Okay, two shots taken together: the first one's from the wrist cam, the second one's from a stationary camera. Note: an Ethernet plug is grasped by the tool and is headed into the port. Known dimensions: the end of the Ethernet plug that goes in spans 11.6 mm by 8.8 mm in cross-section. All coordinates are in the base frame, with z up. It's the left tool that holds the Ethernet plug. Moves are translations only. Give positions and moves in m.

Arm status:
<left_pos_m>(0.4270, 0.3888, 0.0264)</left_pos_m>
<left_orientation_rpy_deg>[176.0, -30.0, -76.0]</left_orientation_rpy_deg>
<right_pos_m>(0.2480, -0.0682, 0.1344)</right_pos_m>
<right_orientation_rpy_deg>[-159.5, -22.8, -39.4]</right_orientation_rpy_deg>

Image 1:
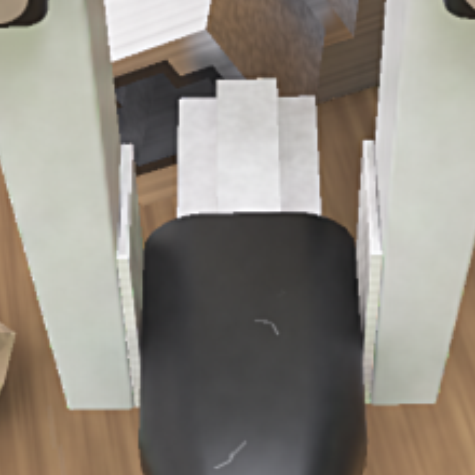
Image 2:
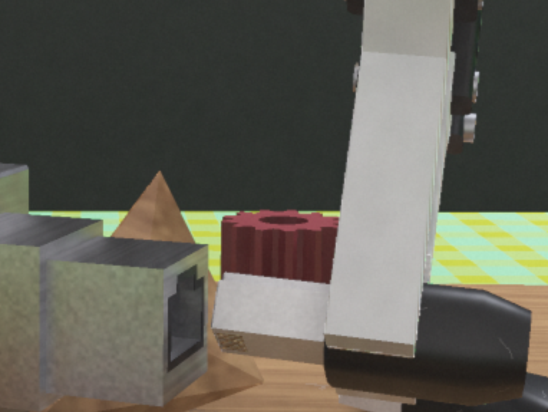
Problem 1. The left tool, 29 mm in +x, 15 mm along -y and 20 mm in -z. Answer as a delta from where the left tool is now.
(0.0290, -0.0150, -0.0200)
